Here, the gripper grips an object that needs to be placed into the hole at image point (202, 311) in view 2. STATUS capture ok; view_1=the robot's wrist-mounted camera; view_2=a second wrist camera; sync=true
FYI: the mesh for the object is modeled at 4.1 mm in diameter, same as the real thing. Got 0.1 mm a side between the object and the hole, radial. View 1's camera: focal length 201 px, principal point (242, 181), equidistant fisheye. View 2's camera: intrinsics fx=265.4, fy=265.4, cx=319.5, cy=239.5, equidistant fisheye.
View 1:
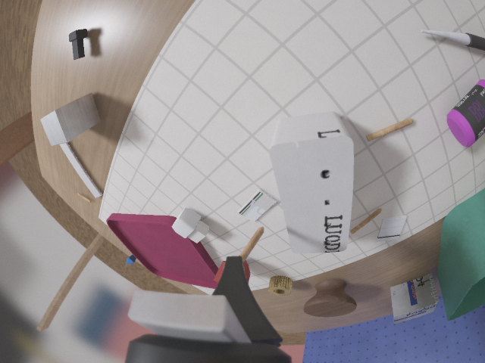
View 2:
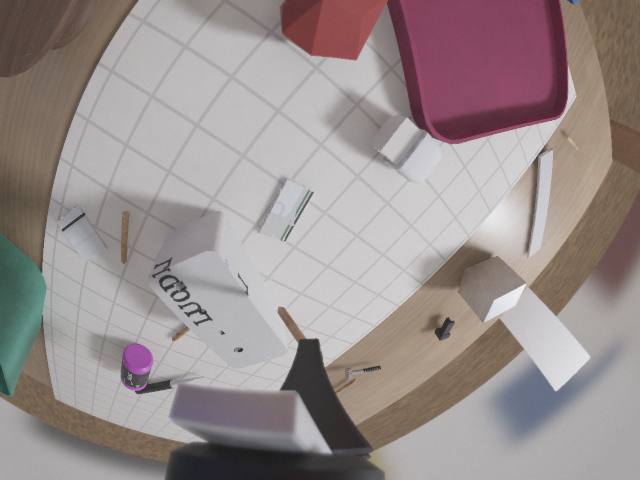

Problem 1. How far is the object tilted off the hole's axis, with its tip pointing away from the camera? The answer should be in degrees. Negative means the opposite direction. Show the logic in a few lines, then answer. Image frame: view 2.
Tip at (279, 307)
20 mm back along its center line: (299, 336)
If it were straight, that would be at (285, 342)
The difference has a component of 3.2 px toward the camera
At about 1.47 px/mm, that's 3.2 / 1.47 = 2.2 mm
Its tail end leans asin(2.2 / 20) = 6° that way, so its tip points away from the camera
So: 6
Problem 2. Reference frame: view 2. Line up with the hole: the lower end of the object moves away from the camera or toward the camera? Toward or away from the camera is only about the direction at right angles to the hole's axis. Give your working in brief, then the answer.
View 2: tip at (279, 307), hole at (202, 311)
View 1: tip at (263, 227), hole at (327, 225)
Let g be the gap along the axis, d the offset away from view 2's camera, and s the offset to the right in view 2
s ≈ 36.9 mm
In view 2 it looks -6.8 mm out along the axis: 0.74 g + 0.66 d - 0.12 s = -6.8
In view 1 it looks -1.8 mm out along the axis: 0.75 g - 0.56 d - 0.34 s = -1.8
Solving: g = 6.3 mm, d = -10.7 mm
So: away
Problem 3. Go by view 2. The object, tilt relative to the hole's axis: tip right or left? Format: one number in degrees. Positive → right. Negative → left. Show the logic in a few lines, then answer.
Tip at (279, 307)
20 mm back along its center line: (299, 336)
If it were straight, that would be at (285, 342)
The difference has a component of 13.7 px right
At about 2.41 px/mm, that's 13.7 / 2.41 = 5.7 mm
Its tail end leans asin(5.7 / 20) = 17° that way, so its tip points left
So: -17
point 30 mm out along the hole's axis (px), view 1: (329, 269)
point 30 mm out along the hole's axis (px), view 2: (197, 363)
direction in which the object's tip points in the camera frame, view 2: [-0.51, -0.43, 0.75]
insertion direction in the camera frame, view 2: [-0.23, -0.53, 0.81]
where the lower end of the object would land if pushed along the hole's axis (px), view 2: (277, 297)
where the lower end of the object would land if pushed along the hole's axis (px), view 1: (264, 219)
